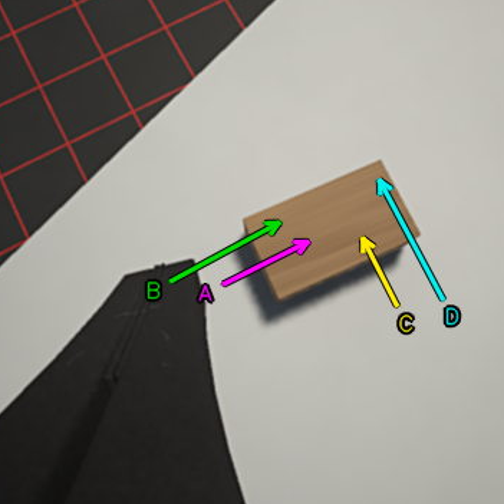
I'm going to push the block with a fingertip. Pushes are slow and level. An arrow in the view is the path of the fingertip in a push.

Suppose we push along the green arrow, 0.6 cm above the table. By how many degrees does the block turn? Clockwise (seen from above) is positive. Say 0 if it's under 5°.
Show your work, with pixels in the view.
The push goes from [171, 281] to [278, 222].
In the view, it goes mostly right.
The center of mass is at [327, 233].
The push's line passes above the center of mass.
Pushing right, above the center of mass, turns it clockwise.
Answer: 10
